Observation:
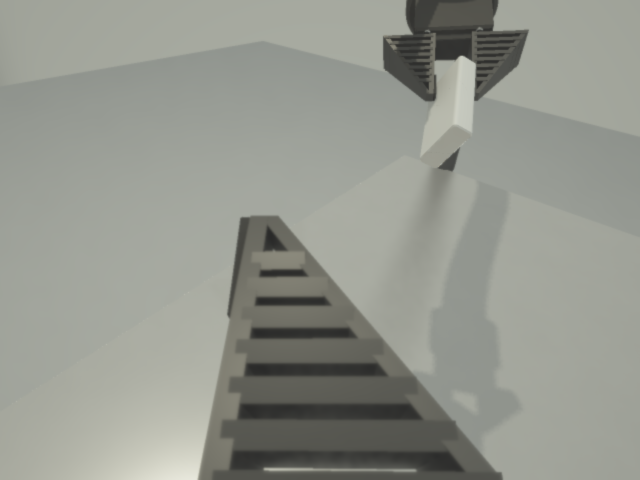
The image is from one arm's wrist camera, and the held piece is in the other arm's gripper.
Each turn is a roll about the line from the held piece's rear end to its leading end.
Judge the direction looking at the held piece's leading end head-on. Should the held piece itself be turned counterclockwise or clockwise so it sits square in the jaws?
counterclockwise
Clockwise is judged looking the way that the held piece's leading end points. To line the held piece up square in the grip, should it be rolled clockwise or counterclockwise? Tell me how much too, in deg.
clockwise, 31 deg
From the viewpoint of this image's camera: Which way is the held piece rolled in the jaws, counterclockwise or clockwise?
clockwise
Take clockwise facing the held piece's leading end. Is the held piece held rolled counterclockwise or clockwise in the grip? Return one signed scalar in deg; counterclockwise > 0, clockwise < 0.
-31
